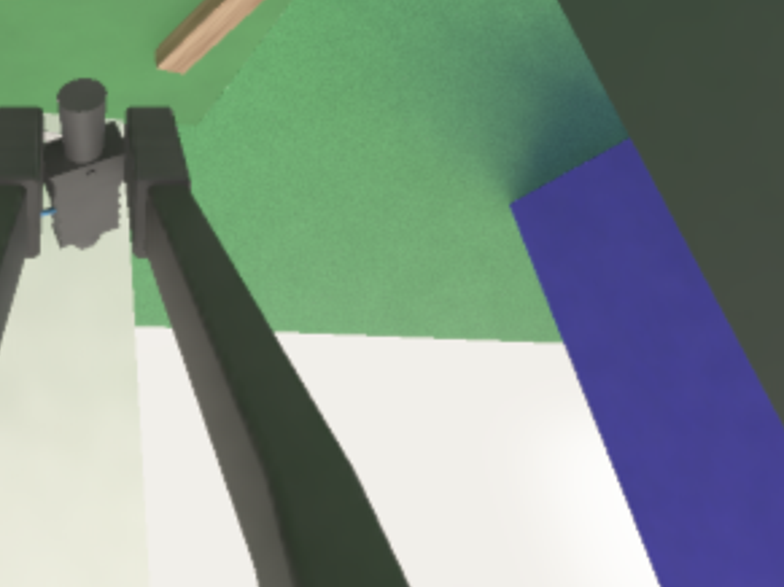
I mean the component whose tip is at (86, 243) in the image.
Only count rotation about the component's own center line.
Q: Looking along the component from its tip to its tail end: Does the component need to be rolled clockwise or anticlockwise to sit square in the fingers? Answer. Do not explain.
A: Anticlockwise
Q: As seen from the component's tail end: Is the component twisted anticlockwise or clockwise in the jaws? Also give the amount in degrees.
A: Anticlockwise, 20°
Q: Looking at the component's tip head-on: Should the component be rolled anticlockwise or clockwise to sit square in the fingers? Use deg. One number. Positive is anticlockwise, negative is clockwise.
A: 20
